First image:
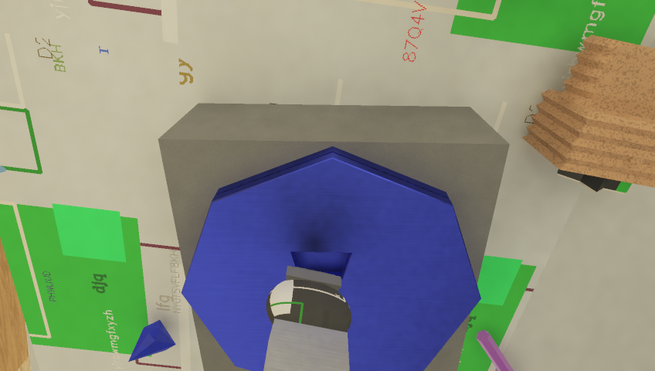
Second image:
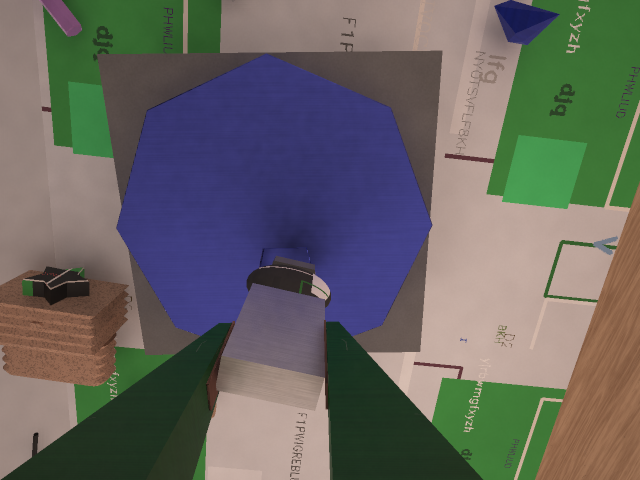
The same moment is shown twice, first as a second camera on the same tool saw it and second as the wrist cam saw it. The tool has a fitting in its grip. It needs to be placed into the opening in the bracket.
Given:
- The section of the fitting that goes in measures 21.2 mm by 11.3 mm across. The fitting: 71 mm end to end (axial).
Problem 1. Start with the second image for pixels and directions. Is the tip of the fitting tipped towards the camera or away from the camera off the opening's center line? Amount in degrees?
towards, 1°

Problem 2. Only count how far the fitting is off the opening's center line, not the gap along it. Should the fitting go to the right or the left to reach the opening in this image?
The left

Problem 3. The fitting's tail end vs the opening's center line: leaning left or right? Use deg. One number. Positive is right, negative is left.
-1

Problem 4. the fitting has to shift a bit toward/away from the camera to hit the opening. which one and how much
away, 0.8 mm

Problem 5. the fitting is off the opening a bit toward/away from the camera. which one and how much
toward, 0.8 mm

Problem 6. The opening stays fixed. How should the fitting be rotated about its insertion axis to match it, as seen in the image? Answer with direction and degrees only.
counterclockwise 14 degrees
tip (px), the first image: (311, 276)
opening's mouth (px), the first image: (321, 266)
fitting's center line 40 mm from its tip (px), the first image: (306, 360)
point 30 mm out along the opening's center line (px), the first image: (318, 321)
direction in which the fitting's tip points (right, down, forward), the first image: [0.00, -0.45, 0.89]
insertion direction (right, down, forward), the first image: [0.02, -0.46, 0.89]
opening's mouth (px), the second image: (285, 264)
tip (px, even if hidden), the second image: (293, 269)
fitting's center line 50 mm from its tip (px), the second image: (279, 335)
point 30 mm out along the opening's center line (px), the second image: (278, 294)
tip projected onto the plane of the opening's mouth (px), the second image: (294, 264)
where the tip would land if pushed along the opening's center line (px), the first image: (312, 265)
